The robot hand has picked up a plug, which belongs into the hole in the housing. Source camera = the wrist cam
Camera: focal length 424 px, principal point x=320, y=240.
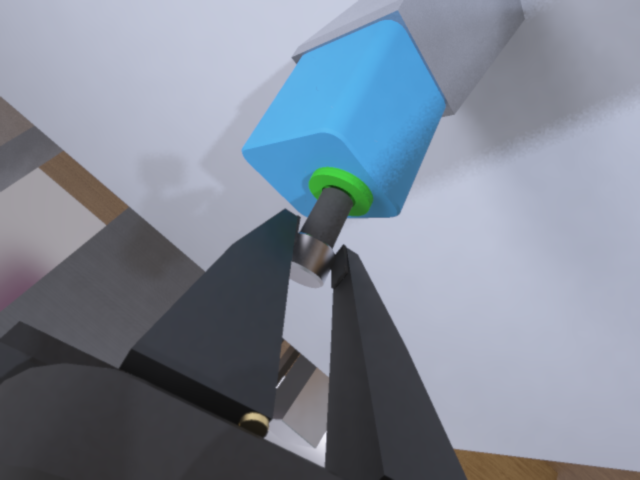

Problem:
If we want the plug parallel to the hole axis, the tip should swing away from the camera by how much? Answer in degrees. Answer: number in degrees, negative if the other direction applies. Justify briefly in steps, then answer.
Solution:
If it were straight, the plug would be seen about 62° from end-on
It's seen about 62° from end-on
Its back end leans 62 - 62 = 0°
So: 0
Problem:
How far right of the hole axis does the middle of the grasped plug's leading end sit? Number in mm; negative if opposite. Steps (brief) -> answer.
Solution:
Tip at x=337, y=198, hole at x=338, y=196
Gap along the axis ≈ 1.1 mm
Pushed straight in, it lands at x=338, y=196
Its miss has a component of 0.0 px left
Scale that way ≈ 2.19 px/mm
Offset = 0.0 / 2.19 = 0.0 mm
So: 0.0
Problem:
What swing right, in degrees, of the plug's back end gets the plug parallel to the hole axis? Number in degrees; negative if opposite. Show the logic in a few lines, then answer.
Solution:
Tip at x=337, y=198
30 mm back along its center line: x=309, y=253
If it were straight, that would be at x=309, y=253
The difference has a component of 0.2 px left
At about 2.34 px/mm, that's 0.2 / 2.34 = 0.1 mm
Its back end leans asin(0.1 / 30) = 0° that way
So: 0
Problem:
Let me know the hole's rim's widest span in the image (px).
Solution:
37 px
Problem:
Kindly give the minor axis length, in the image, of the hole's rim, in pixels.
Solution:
18 px
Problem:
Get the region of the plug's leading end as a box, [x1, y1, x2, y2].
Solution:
[322, 187, 353, 208]
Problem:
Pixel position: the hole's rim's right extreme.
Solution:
x=354, y=204
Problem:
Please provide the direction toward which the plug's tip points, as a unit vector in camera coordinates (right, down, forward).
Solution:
[0.42, -0.83, 0.38]
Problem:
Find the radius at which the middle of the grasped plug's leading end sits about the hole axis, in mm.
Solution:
0.0 mm
